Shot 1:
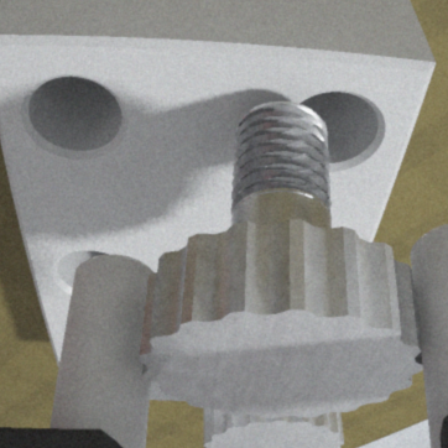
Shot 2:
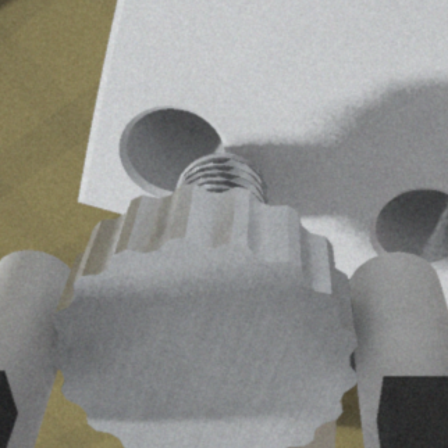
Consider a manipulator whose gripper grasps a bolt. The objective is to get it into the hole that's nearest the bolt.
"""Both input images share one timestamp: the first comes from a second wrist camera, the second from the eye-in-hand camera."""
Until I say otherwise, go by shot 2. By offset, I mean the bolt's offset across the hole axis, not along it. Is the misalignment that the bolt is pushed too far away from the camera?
Yes
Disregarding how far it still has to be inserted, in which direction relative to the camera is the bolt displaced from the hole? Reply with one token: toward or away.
away
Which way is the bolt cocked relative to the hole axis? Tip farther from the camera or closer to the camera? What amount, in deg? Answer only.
6.7° farther
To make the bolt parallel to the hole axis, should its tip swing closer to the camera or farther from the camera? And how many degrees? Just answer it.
6.7° closer
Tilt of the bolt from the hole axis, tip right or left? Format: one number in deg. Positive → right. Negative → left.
-2.4
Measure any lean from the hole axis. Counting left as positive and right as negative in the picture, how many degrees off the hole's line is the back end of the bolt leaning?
-2.4°
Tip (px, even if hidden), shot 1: x=281, y=131
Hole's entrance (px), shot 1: x=332, y=133
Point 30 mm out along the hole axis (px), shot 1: x=353, y=265
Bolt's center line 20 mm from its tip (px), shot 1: x=281, y=226
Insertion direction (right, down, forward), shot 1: [-0.06, -0.75, 0.65]
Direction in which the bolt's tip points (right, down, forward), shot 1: [0.00, -0.82, 0.57]
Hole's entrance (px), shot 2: x=174, y=155
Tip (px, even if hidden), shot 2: x=222, y=191
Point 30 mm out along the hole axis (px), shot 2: x=136, y=269
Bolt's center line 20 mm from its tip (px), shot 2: x=214, y=257
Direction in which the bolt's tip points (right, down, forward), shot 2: [0.01, -0.62, 0.78]
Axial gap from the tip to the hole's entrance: 3.1 mm
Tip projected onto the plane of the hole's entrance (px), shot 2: x=225, y=181
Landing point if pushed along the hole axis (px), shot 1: x=280, y=119
